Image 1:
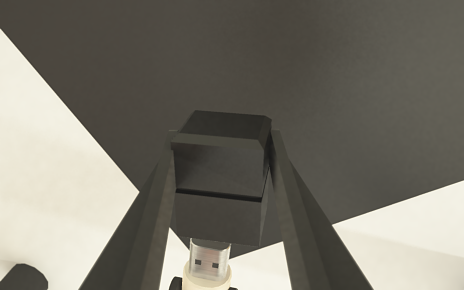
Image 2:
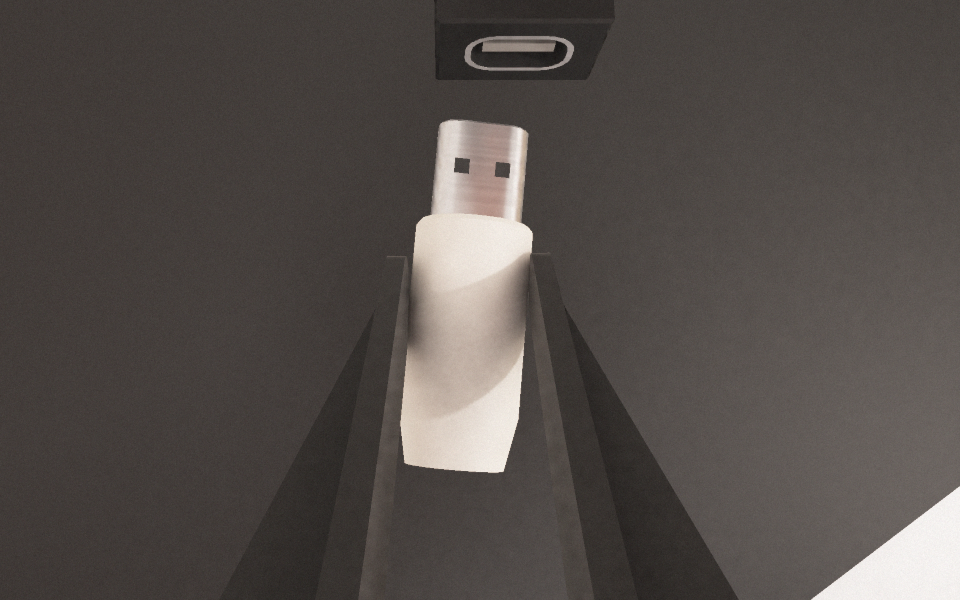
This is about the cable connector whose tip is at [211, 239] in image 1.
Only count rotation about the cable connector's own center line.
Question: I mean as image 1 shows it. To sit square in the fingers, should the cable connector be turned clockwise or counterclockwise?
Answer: Clockwise

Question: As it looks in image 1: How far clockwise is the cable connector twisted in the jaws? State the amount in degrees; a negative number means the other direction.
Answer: -5

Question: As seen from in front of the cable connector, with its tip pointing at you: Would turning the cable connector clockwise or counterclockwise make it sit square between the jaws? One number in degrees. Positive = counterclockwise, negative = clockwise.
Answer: -5

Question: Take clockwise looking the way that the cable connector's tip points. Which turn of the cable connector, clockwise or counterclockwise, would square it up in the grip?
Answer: Counterclockwise
